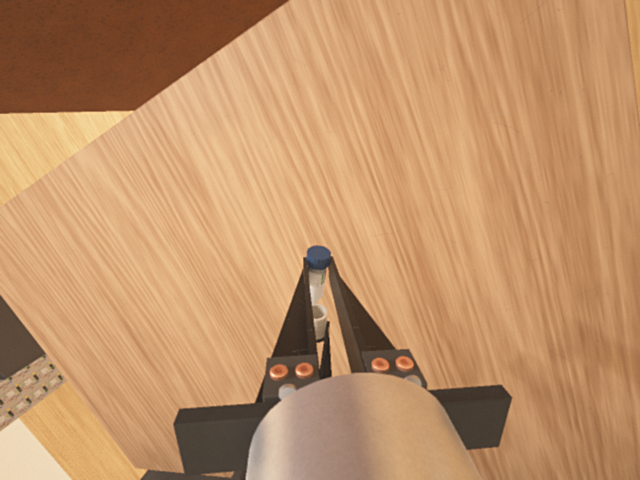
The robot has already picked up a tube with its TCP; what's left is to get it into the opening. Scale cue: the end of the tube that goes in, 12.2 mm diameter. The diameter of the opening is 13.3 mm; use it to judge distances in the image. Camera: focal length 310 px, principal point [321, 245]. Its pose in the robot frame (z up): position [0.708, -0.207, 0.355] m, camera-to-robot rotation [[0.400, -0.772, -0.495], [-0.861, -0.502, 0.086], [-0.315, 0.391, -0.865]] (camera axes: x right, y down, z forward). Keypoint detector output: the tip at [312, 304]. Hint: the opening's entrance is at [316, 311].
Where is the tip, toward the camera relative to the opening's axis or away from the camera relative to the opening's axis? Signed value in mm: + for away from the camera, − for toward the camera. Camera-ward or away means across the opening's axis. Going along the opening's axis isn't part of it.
-3
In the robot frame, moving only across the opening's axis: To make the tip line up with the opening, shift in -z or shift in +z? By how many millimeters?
4 mm -z
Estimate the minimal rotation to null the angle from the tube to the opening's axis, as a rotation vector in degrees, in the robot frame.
[0, -2, 4]
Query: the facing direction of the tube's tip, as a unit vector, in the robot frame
[-0.95, -0.27, -0.14]
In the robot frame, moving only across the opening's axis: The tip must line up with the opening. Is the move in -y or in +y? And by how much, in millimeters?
1 mm -y
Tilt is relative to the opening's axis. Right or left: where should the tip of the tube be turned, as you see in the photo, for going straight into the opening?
right
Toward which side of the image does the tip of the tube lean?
Left
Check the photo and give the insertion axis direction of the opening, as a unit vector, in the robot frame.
[-0.92, -0.34, -0.18]
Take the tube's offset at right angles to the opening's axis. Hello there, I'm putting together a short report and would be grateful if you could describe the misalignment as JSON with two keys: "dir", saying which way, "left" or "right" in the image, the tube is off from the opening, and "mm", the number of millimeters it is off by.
{"dir": "left", "mm": 3}
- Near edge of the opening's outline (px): [316, 318]
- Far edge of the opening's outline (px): [316, 305]
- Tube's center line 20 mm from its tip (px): [315, 282]
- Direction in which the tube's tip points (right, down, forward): [-0.10, 0.82, 0.57]
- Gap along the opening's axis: 12 mm
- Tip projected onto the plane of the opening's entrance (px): [312, 315]
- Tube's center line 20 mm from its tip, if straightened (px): [313, 283]
